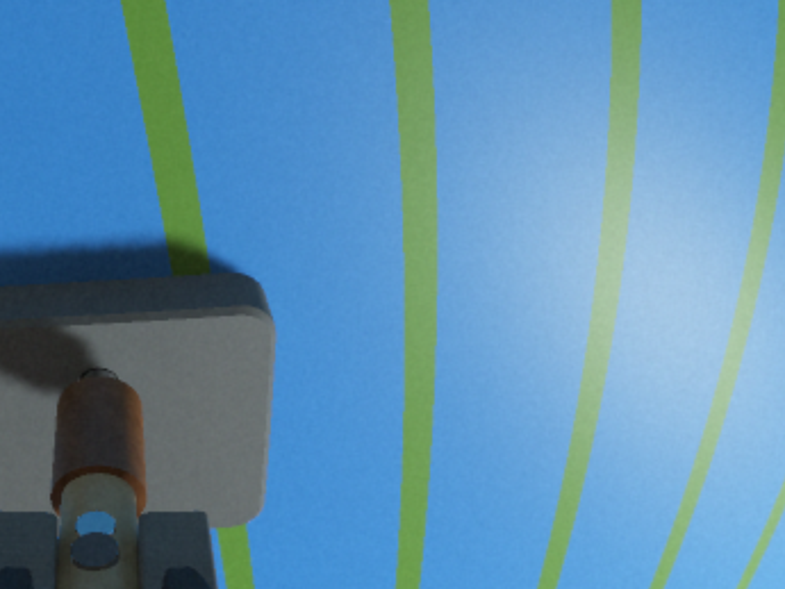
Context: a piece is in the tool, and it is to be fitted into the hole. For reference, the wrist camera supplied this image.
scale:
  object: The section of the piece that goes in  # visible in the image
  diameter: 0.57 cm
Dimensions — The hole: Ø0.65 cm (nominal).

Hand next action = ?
It's lined up and straight, so push it straight in.

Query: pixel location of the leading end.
[99, 383]

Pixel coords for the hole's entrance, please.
[98, 384]

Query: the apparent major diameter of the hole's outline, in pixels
43

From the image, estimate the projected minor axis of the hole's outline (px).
33

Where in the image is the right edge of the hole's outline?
[119, 384]

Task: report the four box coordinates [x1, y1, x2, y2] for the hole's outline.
[76, 367, 119, 401]

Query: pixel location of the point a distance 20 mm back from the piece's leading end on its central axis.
[98, 477]

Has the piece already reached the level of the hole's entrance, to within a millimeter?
yes

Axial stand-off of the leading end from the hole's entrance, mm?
0.2 mm

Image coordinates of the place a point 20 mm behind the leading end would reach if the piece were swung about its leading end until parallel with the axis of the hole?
[100, 477]

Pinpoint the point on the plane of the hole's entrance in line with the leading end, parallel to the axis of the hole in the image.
[99, 383]
